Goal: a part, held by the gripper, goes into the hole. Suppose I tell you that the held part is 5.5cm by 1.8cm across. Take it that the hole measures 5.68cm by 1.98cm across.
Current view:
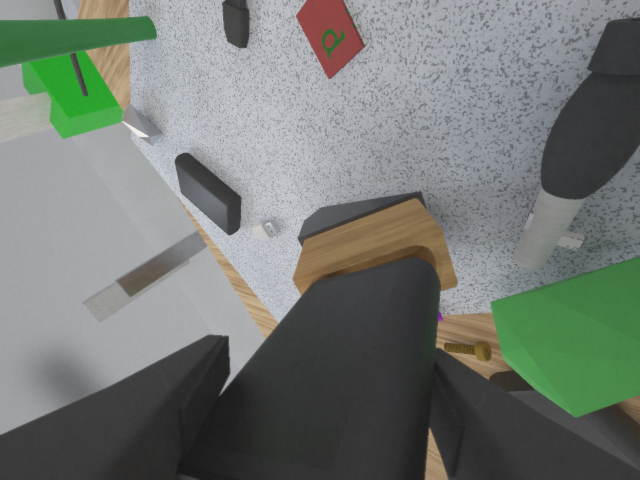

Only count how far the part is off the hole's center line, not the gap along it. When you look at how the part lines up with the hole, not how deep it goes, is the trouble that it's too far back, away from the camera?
No
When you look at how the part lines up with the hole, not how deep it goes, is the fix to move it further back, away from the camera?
Yes
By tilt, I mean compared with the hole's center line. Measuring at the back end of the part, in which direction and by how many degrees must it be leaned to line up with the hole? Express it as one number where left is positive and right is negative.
-18°
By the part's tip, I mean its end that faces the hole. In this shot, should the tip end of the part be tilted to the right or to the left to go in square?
It should be tilted to the left.
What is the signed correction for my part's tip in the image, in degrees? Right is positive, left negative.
-18°
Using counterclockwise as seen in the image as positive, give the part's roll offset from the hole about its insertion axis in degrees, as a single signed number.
4
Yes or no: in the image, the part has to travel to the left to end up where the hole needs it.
No
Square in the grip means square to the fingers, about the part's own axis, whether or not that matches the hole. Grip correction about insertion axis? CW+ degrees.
+30°
